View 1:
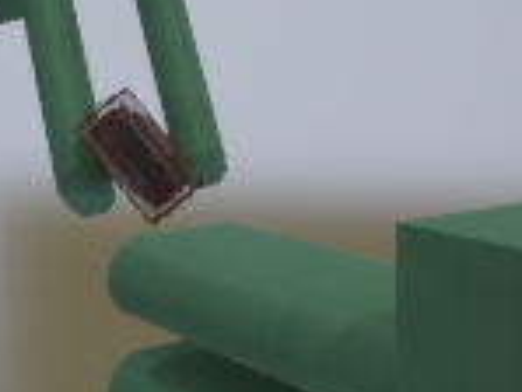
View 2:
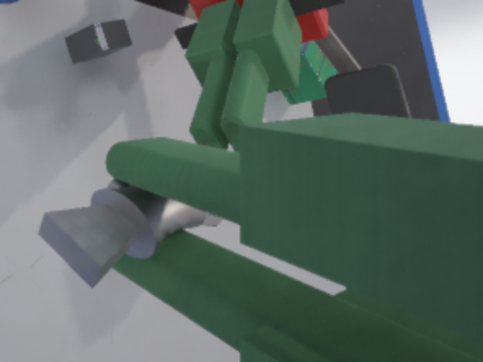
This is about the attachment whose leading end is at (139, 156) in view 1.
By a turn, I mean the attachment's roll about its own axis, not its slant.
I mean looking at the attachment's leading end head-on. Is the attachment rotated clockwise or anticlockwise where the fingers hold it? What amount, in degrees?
26° anticlockwise
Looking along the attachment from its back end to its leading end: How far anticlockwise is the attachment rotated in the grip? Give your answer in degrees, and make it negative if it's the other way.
-26
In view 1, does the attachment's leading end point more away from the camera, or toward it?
toward
